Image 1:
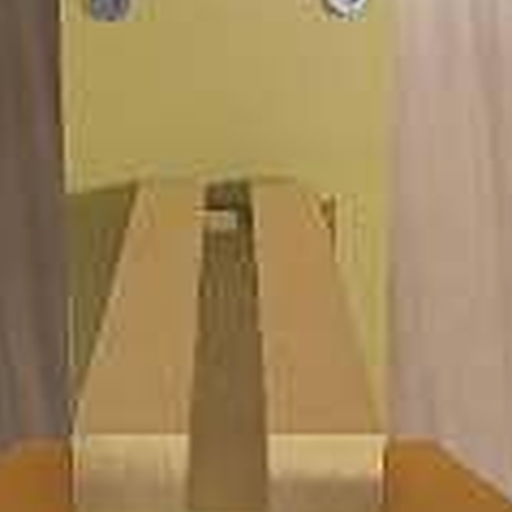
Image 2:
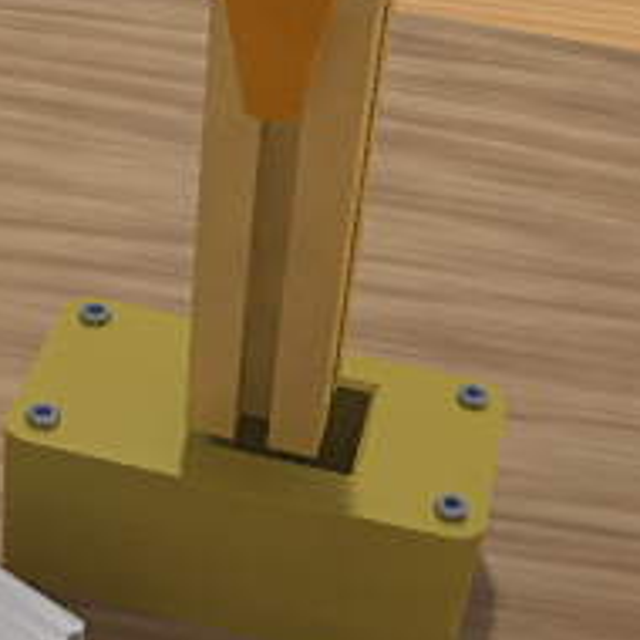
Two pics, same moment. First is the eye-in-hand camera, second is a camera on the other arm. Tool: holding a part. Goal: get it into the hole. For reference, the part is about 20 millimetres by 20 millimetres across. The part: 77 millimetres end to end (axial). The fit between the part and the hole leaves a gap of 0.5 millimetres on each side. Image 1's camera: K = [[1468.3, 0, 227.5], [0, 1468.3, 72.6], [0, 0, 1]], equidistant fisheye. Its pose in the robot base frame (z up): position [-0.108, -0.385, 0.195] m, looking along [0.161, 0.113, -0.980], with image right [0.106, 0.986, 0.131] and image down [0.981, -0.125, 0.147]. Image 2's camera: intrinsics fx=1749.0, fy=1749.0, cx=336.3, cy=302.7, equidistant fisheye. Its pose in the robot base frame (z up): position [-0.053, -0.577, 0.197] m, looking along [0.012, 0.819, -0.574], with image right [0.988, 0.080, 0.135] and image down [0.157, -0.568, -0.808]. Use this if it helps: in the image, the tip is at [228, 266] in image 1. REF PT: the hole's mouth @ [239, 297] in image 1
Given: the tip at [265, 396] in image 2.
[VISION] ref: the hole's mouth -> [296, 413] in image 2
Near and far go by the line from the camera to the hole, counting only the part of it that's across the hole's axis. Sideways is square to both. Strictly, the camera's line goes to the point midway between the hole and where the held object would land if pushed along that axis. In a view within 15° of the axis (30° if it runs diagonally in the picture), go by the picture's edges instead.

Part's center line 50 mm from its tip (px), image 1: [228, 425]
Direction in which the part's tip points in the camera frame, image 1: [0.00, -0.14, 0.99]
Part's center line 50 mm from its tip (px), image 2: [293, 133]
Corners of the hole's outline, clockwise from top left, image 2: [244, 359], [374, 387], [351, 471], [214, 440]
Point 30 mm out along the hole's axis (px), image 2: [321, 251]
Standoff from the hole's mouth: 3.3 mm
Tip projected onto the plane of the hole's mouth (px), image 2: [263, 413]
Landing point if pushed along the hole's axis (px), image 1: [224, 259]
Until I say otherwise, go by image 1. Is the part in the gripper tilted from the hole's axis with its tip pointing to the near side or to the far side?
Far side
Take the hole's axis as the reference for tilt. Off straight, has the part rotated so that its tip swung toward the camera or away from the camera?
Away from the camera
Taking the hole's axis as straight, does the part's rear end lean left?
Yes
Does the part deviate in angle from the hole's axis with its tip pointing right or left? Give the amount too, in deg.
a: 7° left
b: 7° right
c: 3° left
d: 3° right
b
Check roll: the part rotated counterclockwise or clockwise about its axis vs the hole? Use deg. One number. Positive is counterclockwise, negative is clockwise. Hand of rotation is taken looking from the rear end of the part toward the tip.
-1
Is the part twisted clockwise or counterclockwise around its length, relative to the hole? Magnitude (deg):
Clockwise, 1°
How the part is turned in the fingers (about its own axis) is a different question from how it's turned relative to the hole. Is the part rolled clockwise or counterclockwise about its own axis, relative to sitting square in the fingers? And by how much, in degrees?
0°
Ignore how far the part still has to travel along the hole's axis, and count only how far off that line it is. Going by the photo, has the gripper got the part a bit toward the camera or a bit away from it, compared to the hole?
A bit toward the camera, 5.1 mm.
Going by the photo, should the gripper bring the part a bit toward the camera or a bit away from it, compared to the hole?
A bit away from the camera, 5.1 mm.
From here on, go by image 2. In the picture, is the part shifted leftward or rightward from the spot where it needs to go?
It's shifted leftward.
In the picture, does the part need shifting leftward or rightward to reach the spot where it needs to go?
It needs shifting rightward.
